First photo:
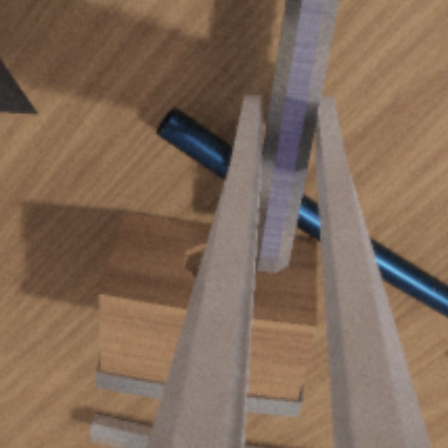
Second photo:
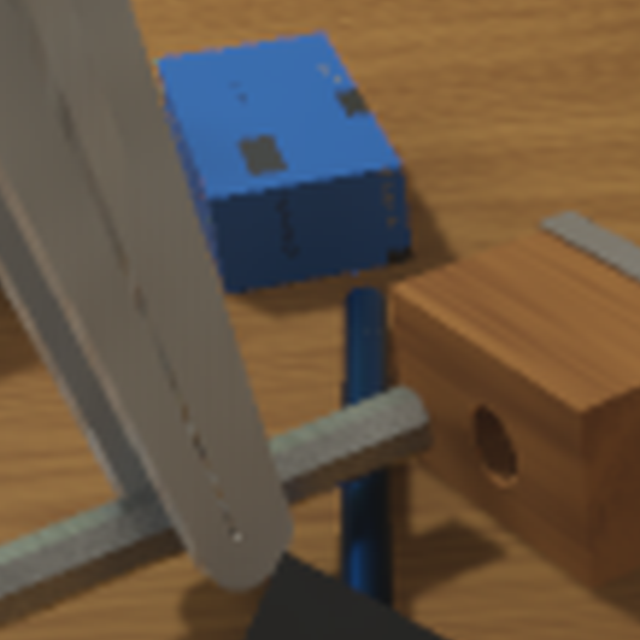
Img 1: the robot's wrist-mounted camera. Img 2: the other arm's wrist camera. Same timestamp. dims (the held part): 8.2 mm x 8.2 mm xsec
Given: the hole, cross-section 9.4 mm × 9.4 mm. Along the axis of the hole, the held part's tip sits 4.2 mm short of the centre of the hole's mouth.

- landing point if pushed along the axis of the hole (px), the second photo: x=442, y=407
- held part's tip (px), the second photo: x=414, y=419
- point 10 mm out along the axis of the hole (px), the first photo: x=215, y=225
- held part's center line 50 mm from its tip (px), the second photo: x=40, y=571
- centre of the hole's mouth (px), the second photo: x=491, y=446
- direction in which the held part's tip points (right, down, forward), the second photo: [0.80, -0.38, 0.46]
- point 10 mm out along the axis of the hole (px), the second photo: x=423, y=475
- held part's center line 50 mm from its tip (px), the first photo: x=306, y=29
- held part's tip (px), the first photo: x=267, y=257
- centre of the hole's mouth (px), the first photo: x=210, y=262
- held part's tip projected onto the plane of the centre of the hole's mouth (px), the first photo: x=264, y=272
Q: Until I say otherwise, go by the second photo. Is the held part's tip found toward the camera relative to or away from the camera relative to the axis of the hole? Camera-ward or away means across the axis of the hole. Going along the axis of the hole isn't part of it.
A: away
